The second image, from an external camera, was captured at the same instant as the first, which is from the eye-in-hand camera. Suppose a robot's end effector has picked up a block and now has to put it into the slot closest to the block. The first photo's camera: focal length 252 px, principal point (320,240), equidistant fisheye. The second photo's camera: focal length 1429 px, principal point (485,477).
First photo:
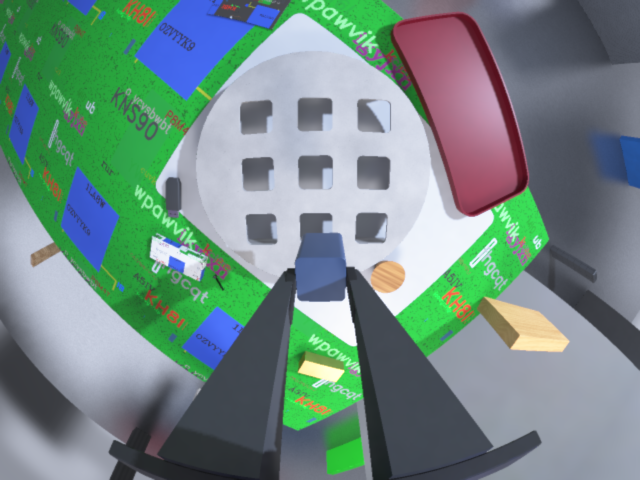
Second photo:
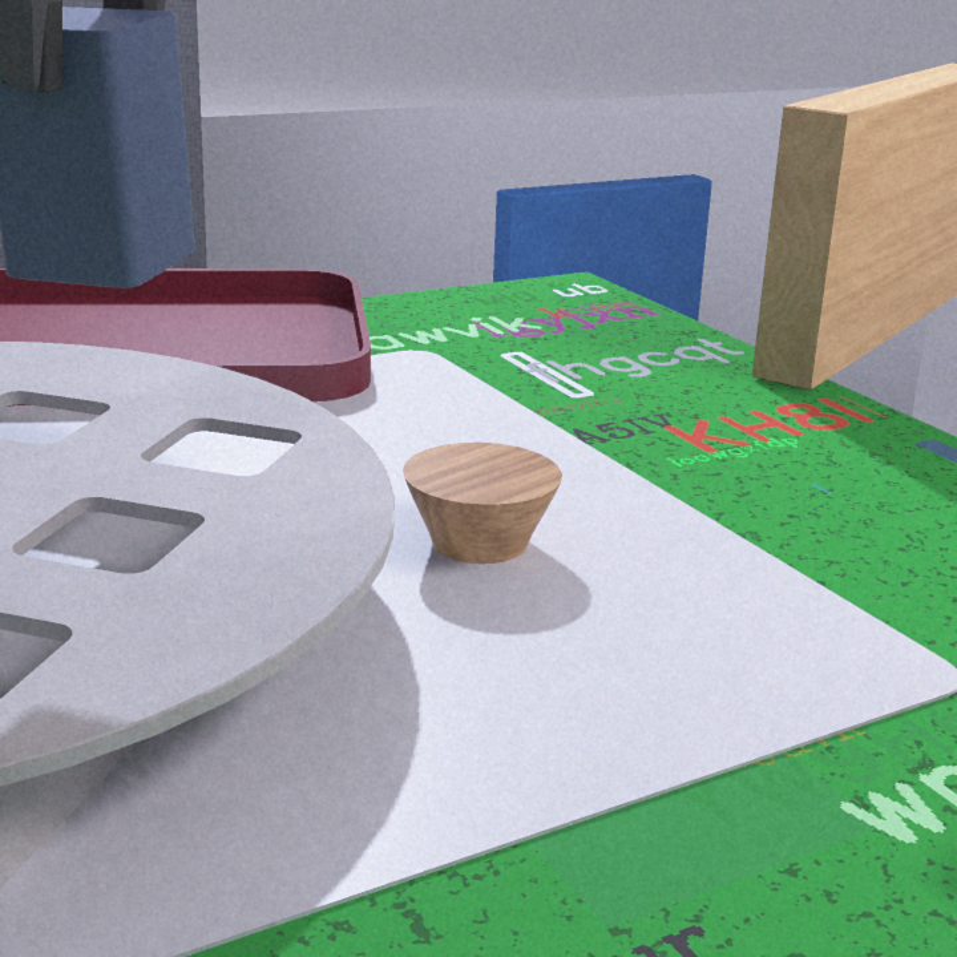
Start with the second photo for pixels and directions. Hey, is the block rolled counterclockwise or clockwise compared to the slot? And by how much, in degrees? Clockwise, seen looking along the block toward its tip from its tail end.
0.8 degrees counterclockwise

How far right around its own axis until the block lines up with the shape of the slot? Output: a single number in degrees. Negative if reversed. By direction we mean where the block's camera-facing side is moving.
-0.8

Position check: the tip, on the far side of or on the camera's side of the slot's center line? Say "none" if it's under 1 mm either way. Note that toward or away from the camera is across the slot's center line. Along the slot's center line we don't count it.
Far side

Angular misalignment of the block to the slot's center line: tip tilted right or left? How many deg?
2.4 degrees right

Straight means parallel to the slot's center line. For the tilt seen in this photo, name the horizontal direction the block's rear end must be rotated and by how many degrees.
Right, 2.4°

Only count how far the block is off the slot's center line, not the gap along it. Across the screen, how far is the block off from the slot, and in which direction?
2.3 mm to the right

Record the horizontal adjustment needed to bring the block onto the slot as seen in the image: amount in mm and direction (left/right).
2.3 mm left

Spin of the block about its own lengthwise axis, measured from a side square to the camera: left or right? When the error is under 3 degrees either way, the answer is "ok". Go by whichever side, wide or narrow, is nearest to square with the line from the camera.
Left

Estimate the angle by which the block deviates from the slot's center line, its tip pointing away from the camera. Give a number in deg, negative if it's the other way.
1.4
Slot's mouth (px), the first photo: (316,228)
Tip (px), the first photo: (322,251)
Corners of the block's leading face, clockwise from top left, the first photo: (302,232), (342,232), (341,268), (304,268)
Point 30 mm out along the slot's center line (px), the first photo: (315,239)
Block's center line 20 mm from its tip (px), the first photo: (322,261)
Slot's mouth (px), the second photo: (111,533)
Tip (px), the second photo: (103,262)
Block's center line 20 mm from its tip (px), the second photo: (92,163)
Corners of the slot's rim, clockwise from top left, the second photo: (2,552), (84,494), (212,515), (141,576)
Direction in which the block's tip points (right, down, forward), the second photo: [0.00, 0.91, 0.42]
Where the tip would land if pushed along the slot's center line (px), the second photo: (121,523)
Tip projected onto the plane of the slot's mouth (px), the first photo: (321,228)

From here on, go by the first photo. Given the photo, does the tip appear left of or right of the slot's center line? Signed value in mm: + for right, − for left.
5.3

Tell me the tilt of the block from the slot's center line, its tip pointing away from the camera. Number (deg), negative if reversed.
1.3
